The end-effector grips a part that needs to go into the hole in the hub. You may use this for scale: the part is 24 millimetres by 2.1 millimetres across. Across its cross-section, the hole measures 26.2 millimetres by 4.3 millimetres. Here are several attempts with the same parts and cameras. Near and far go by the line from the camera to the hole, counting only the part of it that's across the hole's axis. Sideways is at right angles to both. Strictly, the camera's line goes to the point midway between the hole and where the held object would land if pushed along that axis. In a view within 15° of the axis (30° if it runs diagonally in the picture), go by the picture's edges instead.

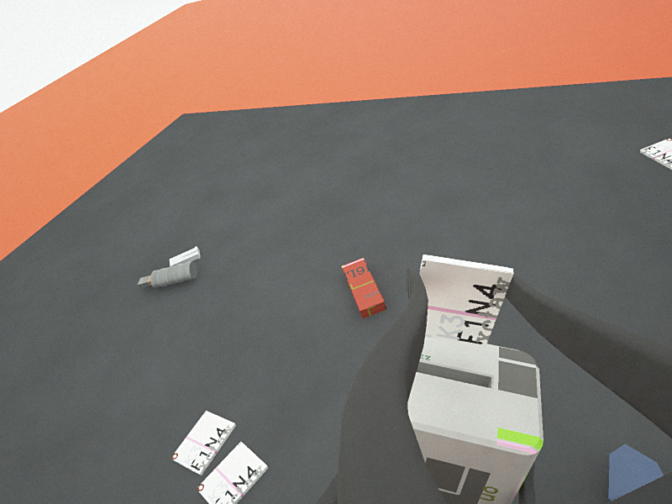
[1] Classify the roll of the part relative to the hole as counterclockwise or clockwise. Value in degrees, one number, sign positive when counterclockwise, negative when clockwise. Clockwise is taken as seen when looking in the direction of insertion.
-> 4

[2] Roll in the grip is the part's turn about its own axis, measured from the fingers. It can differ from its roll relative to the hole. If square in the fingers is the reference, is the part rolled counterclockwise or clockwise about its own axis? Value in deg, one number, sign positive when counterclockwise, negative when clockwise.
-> -8

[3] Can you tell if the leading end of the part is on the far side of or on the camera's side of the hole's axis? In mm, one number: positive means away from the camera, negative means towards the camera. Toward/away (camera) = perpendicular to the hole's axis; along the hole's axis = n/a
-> 6
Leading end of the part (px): (446, 338)
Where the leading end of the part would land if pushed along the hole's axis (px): (442, 355)
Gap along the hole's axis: 9 mm

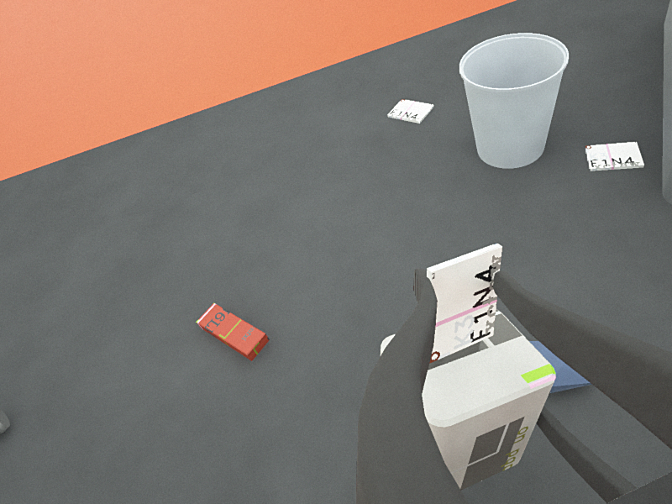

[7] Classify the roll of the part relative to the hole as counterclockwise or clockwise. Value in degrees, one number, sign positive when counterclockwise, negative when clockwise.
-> 4

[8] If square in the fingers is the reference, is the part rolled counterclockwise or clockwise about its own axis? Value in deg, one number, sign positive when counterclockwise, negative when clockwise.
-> 30

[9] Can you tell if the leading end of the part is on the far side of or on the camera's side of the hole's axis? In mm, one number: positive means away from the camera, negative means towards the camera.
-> -6
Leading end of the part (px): (460, 347)
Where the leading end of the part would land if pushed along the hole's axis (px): (455, 369)
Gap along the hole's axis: 11 mm

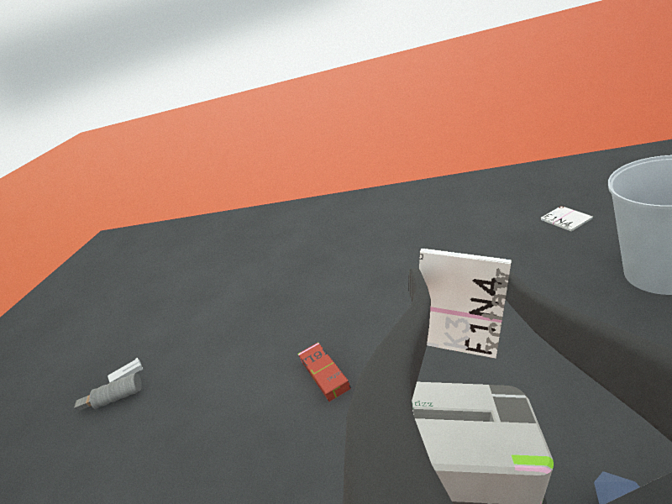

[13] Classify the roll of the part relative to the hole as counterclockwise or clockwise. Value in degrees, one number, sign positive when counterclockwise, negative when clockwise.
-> -16

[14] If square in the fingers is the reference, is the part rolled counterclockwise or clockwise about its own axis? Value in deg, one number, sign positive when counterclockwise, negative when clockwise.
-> -16

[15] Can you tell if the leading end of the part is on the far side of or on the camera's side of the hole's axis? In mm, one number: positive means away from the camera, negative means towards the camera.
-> -3
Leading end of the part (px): (454, 348)
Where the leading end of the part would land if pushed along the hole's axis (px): (444, 417)
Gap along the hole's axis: 29 mm

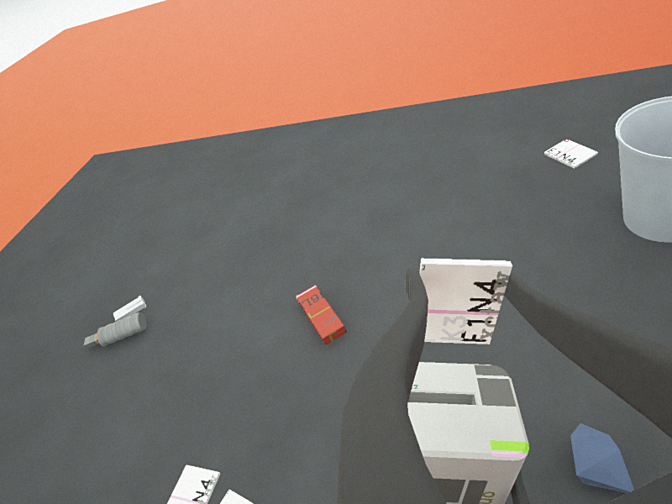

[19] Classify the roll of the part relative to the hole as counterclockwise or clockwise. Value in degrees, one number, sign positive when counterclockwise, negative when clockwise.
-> 0

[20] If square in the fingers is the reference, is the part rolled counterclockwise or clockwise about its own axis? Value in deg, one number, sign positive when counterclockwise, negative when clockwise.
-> 0

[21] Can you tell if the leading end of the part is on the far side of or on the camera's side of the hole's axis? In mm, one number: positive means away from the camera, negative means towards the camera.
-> 0
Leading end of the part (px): (449, 340)
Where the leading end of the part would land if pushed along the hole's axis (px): (437, 397)
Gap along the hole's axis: 30 mm

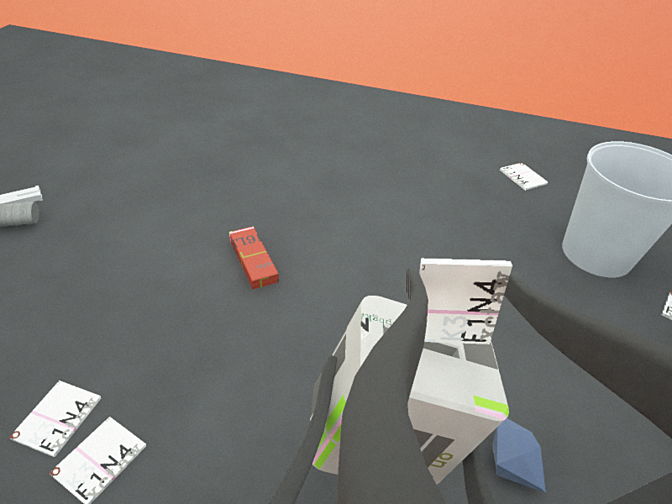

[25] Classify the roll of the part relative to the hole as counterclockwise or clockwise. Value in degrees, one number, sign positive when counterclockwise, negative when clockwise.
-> 0

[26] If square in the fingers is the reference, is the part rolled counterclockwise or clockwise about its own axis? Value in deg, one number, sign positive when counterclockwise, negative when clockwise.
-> 0
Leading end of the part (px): (449, 340)
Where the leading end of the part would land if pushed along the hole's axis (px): (443, 348)
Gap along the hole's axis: 4 mm

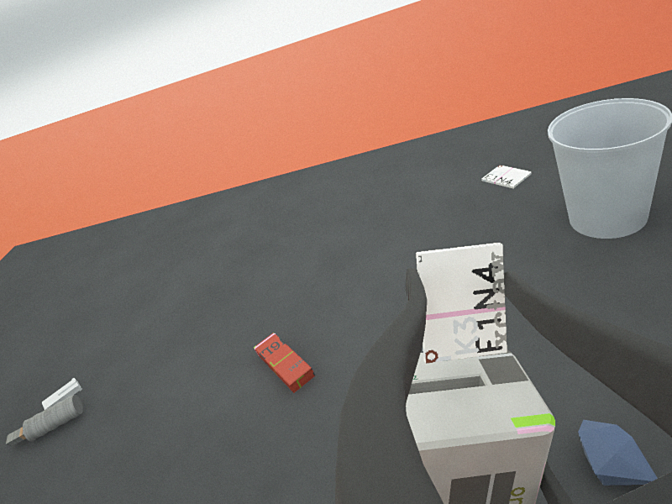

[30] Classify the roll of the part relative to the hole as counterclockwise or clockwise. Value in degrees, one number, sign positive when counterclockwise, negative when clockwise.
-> 1

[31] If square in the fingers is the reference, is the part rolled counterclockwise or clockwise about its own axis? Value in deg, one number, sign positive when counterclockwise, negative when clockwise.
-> 9
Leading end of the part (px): (465, 357)
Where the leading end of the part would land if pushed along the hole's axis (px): (461, 387)
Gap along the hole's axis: 12 mm

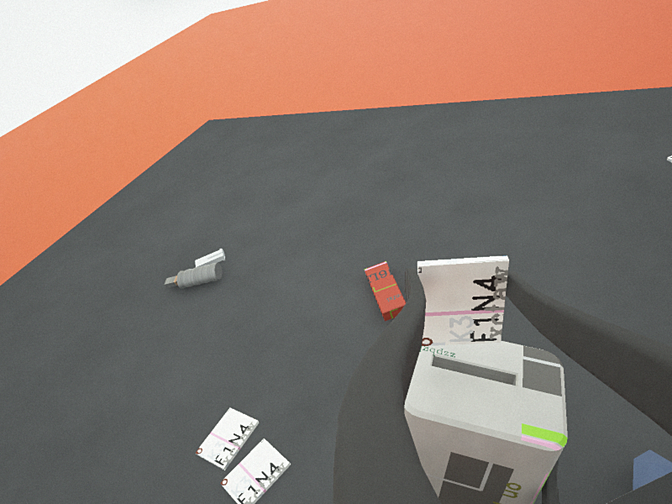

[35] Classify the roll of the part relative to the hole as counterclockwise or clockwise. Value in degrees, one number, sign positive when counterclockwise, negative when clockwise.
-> 14

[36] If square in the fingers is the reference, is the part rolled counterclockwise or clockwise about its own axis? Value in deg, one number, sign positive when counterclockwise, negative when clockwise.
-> 0
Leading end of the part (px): (459, 342)
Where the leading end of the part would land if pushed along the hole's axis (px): (454, 364)
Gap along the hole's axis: 11 mm

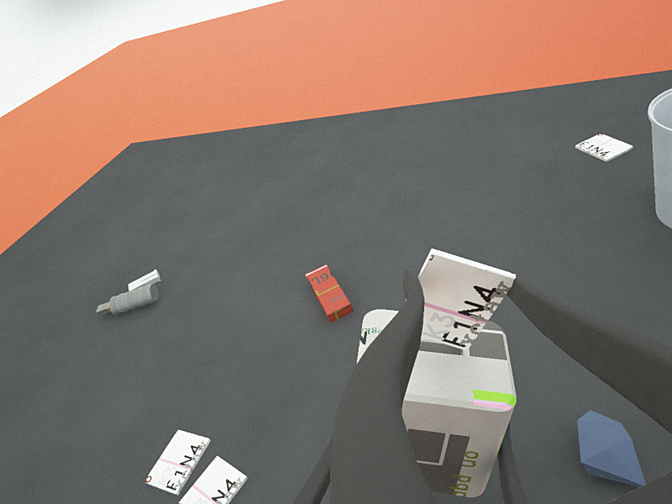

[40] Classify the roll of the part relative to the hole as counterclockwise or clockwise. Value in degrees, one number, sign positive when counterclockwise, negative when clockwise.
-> 0

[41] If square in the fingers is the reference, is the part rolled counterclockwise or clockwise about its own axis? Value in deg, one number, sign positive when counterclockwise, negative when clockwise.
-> -6

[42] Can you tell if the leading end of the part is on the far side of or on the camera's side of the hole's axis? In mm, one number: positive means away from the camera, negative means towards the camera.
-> -3
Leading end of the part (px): (430, 337)
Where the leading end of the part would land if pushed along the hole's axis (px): (427, 352)
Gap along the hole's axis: 7 mm
